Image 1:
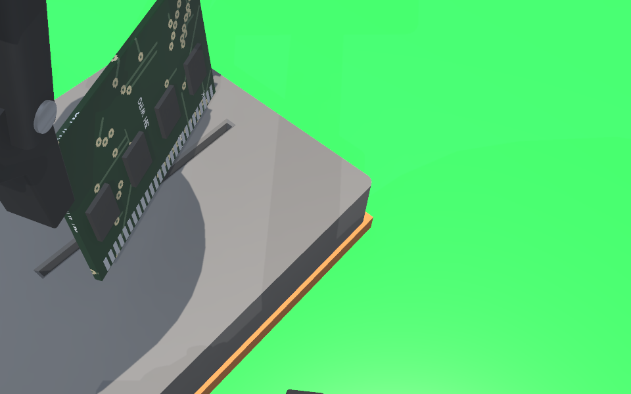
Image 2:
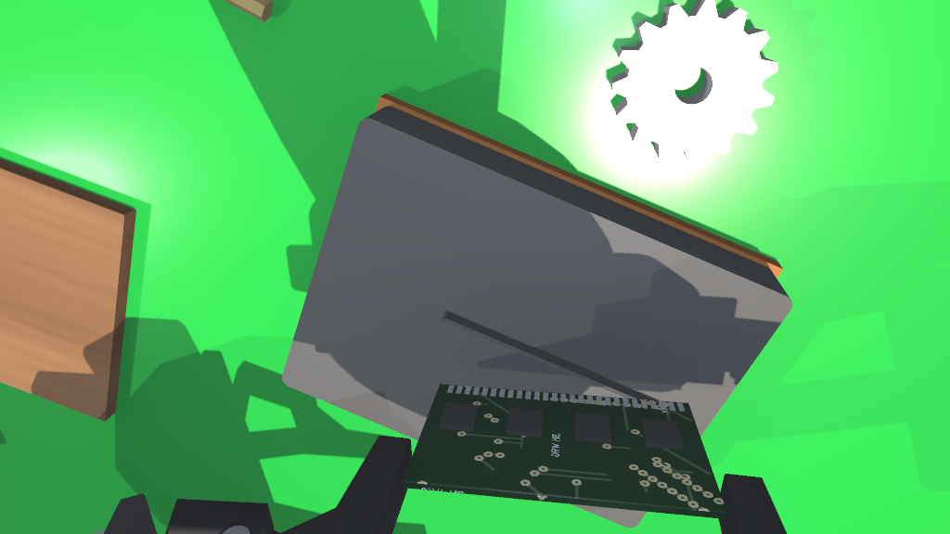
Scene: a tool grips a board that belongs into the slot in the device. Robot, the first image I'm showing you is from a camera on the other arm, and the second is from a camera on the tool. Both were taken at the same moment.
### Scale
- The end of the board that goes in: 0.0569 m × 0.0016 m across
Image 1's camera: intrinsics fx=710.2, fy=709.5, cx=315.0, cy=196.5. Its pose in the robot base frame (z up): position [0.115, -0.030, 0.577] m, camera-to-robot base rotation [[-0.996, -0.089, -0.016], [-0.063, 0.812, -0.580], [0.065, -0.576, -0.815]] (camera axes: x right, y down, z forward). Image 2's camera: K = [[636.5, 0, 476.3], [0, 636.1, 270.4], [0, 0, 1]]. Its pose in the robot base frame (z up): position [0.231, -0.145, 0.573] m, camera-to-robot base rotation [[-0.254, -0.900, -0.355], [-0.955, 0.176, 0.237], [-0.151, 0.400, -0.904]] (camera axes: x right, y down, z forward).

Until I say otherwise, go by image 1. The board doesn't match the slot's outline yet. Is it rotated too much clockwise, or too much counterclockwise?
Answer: It's rotated too much counterclockwise.
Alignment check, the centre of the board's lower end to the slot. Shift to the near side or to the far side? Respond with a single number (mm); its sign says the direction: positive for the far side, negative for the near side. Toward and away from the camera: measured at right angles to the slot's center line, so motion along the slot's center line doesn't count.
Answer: 1.6
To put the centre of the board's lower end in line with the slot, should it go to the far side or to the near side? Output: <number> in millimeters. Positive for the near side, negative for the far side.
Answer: -1.6
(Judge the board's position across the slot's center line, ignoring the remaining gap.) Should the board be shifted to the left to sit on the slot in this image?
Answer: Yes
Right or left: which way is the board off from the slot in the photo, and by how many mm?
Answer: Right, 4.8 mm
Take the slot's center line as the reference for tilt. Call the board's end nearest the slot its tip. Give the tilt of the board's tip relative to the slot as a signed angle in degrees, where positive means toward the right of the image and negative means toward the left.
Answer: +4°
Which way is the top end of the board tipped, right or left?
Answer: It's tipped left.
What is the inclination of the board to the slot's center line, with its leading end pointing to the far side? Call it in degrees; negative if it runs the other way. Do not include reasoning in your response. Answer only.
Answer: -4
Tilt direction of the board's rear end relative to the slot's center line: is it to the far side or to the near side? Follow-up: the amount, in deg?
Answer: far side, 4°
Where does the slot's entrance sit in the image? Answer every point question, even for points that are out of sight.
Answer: (142, 191)
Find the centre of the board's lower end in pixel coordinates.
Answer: (161, 176)
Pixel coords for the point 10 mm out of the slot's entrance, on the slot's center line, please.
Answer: (136, 165)
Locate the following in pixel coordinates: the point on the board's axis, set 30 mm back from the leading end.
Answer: (132, 76)
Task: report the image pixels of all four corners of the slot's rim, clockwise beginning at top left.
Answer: (39, 268), (225, 122), (230, 126), (45, 273)
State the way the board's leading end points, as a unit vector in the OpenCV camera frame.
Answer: [0.01, 0.61, 0.79]
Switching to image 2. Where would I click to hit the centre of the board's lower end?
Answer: (561, 395)
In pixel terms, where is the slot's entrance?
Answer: (557, 362)
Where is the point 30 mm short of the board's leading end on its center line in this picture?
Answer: (560, 476)
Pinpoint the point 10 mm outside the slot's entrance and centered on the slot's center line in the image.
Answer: (555, 386)
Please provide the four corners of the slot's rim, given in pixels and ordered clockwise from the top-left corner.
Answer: (449, 313), (667, 405), (663, 411), (446, 320)
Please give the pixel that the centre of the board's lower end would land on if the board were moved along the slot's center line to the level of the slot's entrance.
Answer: (562, 380)
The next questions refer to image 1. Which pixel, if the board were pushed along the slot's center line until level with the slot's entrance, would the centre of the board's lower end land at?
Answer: (164, 193)
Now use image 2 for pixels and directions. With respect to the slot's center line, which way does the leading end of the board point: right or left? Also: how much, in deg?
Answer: left, 1°
